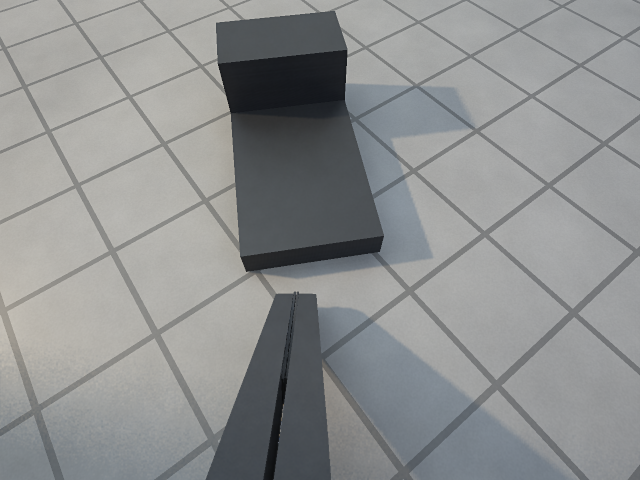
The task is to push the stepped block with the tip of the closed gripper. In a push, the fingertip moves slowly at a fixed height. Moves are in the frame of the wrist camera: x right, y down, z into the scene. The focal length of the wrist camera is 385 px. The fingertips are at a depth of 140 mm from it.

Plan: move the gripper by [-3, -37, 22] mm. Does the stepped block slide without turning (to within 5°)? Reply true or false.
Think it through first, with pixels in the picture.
The push goes from [296, 302] to [293, 205].
In the picture, it goes mostly up.
The center of mass is at [290, 120]. Projected to the push's height, it's at [292, 132].
The push's line passes through the center of mass.
Pushing up, through the center of mass, slides it with almost no turn.
Answer: true
